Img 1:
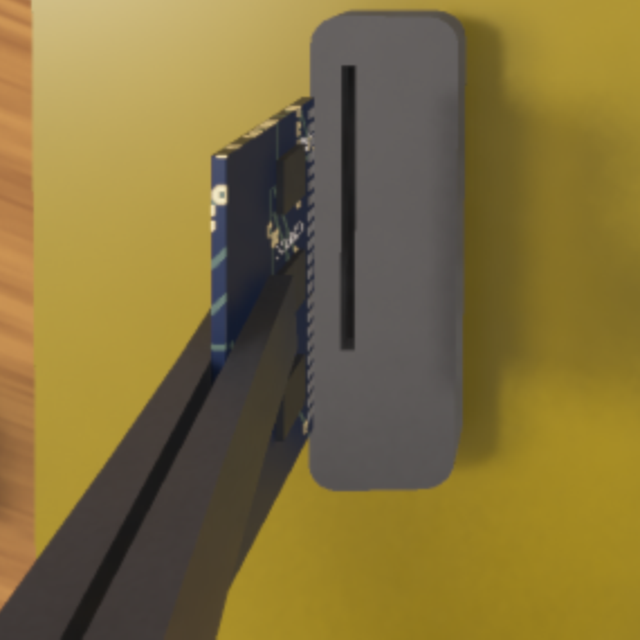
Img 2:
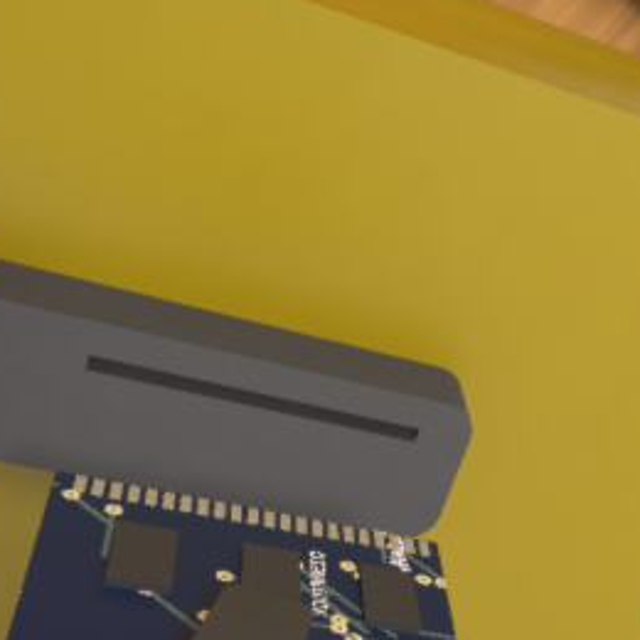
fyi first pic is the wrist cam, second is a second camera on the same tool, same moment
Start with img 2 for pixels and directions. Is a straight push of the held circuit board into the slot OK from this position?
Yes. It's lined up and straight, so slide it straight in.
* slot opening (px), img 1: (348, 208)
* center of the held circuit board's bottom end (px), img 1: (308, 263)
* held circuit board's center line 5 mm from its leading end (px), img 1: (300, 273)
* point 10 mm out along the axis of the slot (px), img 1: (336, 224)
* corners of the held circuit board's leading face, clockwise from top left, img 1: (303, 99), (314, 99), (313, 424), (301, 425)
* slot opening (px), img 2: (260, 400)
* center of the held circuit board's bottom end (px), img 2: (255, 513)
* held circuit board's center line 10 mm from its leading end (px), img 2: (254, 557)
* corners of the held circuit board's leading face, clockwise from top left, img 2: (60, 470), (433, 541), (429, 551), (56, 482)
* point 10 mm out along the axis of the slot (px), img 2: (259, 433)
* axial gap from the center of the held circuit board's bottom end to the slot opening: 30.7 mm
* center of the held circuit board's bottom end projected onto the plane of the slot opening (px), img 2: (258, 401)
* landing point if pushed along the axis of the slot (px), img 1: (349, 209)
